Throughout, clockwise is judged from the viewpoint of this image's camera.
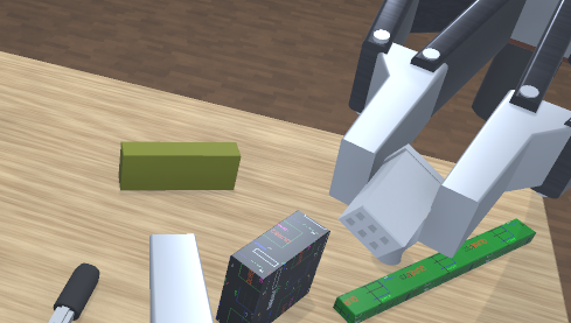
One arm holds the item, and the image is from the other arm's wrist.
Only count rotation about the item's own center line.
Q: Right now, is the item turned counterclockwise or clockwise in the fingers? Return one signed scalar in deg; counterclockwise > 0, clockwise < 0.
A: -28.4
